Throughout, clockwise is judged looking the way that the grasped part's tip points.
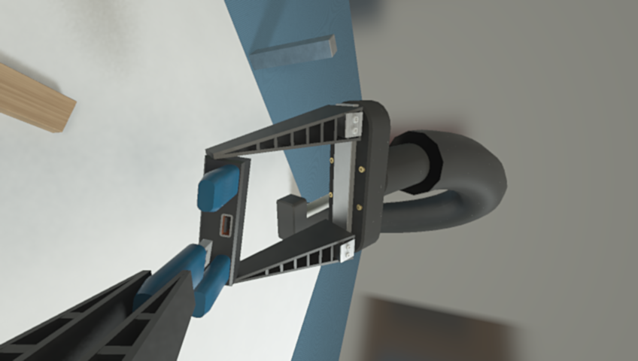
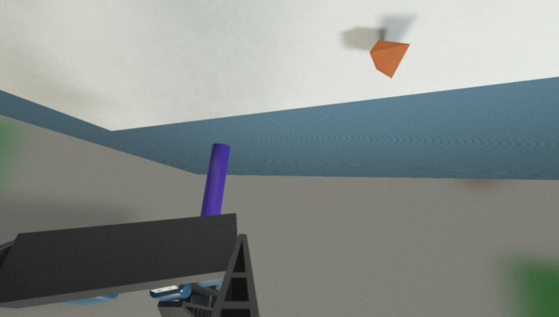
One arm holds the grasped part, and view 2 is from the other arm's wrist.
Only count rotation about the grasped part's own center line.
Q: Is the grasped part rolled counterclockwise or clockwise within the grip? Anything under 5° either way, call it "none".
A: clockwise
